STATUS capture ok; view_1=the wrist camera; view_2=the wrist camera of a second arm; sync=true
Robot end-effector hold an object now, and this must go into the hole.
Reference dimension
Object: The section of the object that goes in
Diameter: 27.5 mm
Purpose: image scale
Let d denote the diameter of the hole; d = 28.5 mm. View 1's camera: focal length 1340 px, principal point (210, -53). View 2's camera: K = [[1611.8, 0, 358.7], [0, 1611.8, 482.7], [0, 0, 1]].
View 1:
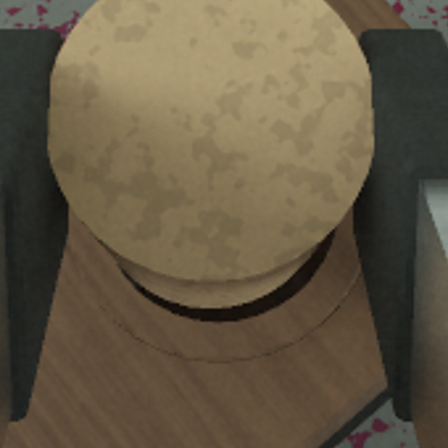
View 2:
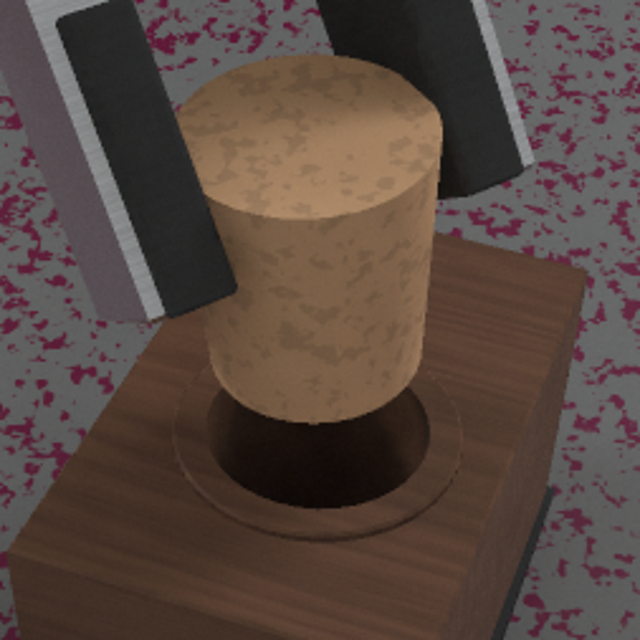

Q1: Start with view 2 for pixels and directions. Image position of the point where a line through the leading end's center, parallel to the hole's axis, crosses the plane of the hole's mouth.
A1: (312, 420)
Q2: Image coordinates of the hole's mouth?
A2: (318, 427)
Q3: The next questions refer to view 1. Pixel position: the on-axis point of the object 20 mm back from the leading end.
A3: (210, 143)
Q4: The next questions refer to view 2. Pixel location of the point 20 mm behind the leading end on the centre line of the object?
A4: (310, 217)
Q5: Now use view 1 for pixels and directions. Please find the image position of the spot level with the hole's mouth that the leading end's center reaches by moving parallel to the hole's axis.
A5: (218, 210)
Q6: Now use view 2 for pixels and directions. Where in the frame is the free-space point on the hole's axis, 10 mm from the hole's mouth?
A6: (321, 368)
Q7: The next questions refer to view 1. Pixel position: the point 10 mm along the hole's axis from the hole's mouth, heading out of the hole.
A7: (212, 180)
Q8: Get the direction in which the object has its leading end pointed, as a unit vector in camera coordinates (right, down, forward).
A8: [0.00, 0.38, 0.93]
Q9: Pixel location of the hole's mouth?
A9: (219, 198)
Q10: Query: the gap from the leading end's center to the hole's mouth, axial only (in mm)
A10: 12.4
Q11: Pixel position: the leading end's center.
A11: (210, 188)
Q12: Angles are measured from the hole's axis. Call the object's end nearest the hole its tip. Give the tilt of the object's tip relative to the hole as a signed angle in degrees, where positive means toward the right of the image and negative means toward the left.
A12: -4°
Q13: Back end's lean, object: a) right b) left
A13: a
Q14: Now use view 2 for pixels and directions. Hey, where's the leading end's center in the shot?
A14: (316, 347)
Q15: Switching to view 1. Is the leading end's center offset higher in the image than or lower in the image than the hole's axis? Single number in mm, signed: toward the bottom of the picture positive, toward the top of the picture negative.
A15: 1.4
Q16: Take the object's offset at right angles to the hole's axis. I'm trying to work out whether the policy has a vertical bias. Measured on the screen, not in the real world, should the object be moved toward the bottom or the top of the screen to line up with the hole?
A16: Top
